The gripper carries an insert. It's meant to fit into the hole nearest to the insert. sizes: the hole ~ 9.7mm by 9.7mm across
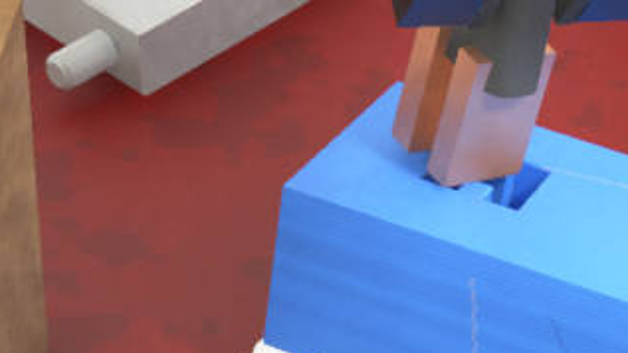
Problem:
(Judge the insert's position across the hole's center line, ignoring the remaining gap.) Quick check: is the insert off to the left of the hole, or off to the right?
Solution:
It's off to the left.

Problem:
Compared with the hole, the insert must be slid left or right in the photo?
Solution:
Right

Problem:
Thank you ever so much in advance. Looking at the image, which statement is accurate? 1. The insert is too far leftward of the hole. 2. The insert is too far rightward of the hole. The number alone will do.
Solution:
1

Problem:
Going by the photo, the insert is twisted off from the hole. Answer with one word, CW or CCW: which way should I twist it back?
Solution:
CCW

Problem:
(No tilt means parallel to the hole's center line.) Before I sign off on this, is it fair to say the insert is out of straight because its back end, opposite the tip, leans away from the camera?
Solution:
No

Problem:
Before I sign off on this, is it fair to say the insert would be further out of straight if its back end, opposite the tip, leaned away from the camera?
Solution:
No

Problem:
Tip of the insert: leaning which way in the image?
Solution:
Left

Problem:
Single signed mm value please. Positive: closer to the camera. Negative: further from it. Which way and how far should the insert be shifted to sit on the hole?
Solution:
1.1
